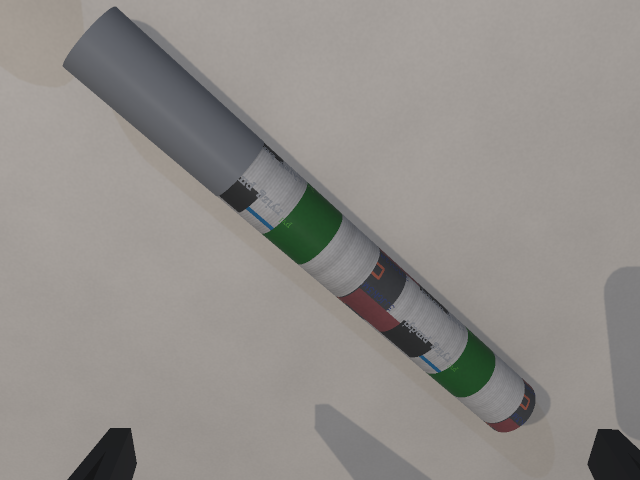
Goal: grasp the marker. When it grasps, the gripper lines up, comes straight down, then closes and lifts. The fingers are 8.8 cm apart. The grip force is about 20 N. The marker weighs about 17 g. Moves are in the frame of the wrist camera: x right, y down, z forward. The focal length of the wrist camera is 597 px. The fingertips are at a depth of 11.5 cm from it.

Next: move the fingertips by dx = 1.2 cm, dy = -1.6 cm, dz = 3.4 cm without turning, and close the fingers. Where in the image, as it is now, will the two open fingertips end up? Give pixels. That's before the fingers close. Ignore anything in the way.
[225, 335] and [579, 337]

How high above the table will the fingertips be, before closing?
1.4 cm

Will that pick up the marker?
No.

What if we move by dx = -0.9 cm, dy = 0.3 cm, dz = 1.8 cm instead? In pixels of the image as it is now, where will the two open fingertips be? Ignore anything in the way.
[118, 429] and [514, 431]

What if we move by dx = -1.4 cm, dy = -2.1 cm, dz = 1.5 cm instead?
[88, 323] and [495, 326]
